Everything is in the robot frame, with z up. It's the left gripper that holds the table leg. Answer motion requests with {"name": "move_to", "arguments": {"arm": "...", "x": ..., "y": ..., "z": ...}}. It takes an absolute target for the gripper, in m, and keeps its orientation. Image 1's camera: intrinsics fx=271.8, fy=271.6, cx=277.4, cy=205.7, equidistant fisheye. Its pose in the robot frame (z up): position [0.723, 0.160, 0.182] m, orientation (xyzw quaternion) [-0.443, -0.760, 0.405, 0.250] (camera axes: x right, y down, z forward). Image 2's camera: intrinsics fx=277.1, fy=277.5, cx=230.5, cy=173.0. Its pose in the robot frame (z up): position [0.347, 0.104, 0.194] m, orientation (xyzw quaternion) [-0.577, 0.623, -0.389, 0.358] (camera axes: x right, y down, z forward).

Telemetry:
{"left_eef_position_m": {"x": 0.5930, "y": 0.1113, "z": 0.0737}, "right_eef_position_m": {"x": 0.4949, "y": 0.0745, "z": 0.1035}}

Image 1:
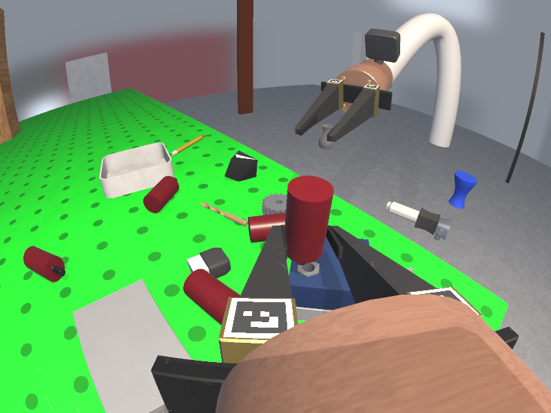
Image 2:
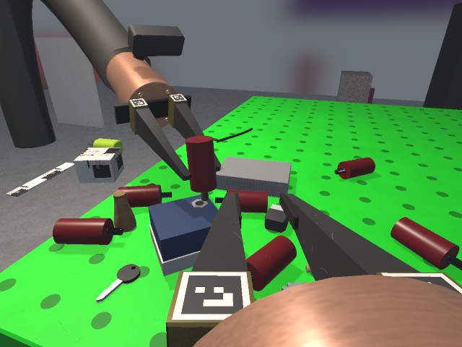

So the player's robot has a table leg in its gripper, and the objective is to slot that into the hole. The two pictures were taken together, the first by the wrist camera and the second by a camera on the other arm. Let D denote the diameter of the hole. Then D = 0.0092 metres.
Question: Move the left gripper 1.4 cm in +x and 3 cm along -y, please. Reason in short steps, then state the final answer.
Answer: Now at {"x": 0.5930, "y": 0.1113, "z": 0.0737}
Move by {"x": 0.0140, "y": -0.0300, "z": 0.0000}
x: 0.5930 + 0.0140 = 0.6070
y: 0.1113 - 0.0300 = 0.0813
z: 0.0737 + 0.0000 = 0.0737
=> {"name": "move_to", "arguments": {"arm": "left", "x": 0.6070, "y": 0.0813, "z": 0.0737}}

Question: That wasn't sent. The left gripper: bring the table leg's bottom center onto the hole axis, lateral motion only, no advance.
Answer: {"name": "move_to", "arguments": {"arm": "left", "x": 0.5925, "y": 0.1171, "z": 0.0737}}
